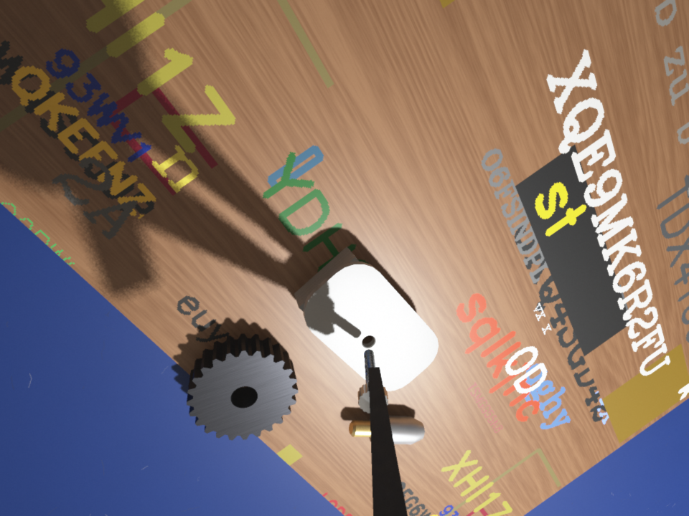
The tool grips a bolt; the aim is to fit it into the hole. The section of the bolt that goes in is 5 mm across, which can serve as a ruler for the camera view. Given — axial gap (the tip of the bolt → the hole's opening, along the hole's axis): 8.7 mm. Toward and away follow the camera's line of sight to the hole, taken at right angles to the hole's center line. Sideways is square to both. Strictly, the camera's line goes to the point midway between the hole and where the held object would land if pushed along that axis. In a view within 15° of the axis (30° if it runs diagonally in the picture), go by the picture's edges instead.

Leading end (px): (368,353)
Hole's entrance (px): (368,341)
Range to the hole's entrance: 20.0 cm
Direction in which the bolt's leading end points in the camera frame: [0.00, -0.41, 0.91]
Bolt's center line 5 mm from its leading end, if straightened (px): (372,359)
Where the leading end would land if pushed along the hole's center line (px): (363,343)
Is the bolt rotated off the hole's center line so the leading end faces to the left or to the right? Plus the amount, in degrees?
Right, 15 deg
